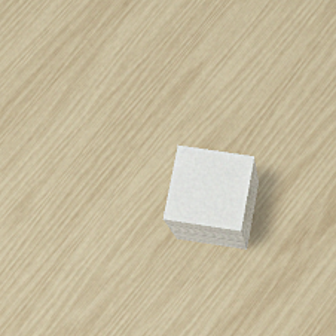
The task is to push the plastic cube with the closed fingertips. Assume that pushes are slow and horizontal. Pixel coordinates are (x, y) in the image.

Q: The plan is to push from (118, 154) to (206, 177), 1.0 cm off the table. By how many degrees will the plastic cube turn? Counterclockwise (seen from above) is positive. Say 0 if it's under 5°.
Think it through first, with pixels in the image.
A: In the image, it goes mostly right.
The center of mass is at (213, 199). Projected to the push's height, it's at (215, 204).
The push's line passes above the center of mass.
Pushing right, above the center of mass, turns it clockwise.
Answer: -22
